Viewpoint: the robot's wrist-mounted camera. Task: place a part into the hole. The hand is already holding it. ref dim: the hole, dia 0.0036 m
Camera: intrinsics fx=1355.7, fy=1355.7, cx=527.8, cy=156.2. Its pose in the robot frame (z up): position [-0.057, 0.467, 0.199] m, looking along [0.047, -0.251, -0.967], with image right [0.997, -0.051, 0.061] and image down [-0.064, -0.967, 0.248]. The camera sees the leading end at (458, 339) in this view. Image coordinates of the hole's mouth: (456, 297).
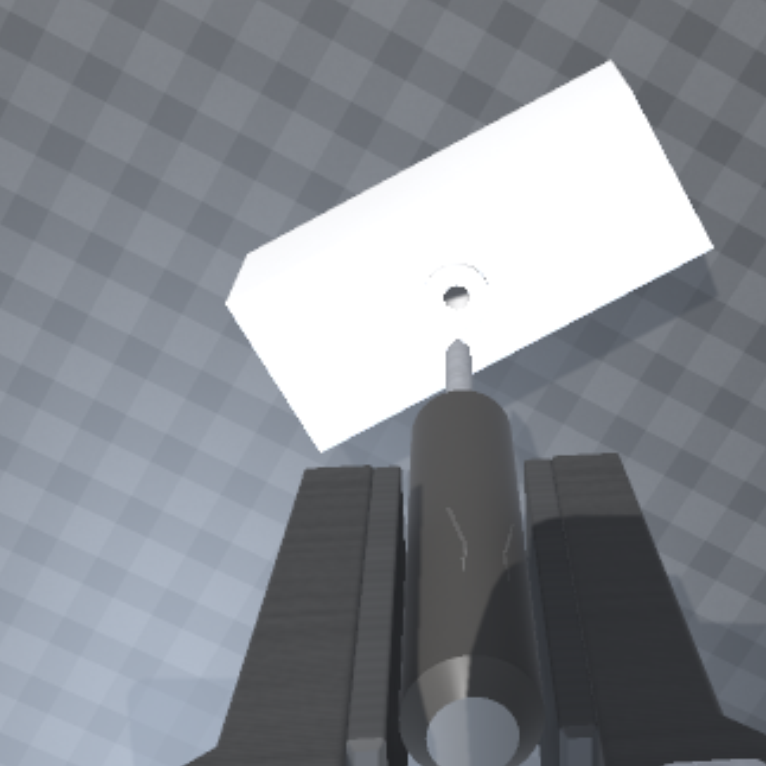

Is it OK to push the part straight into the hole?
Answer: Yes. It's lined up and straight, so push it straight in.
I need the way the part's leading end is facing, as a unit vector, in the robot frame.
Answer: [0.00, 0.00, -1.00]
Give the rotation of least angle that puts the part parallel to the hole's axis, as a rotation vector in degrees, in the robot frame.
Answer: [0, 0, 0]
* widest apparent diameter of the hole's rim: 27 px
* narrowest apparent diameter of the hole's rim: 25 px
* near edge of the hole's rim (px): (456, 285)
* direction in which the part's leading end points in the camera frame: [-0.06, -0.25, 0.97]
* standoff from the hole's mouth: 15.0 mm
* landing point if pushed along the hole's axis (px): (456, 297)
